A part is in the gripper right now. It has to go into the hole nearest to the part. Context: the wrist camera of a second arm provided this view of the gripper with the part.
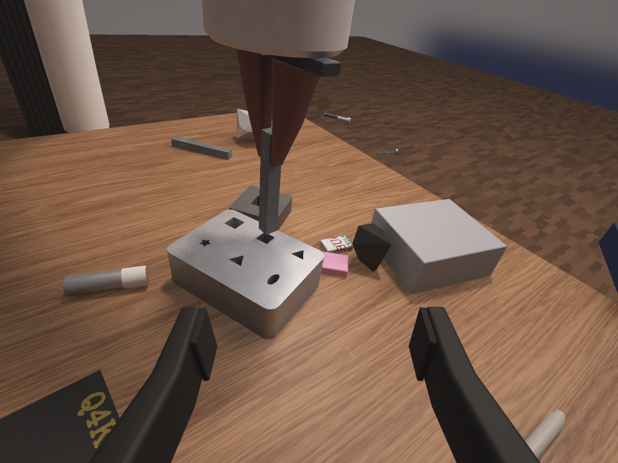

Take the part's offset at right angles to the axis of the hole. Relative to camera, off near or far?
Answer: Far
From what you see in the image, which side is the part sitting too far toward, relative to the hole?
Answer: The right
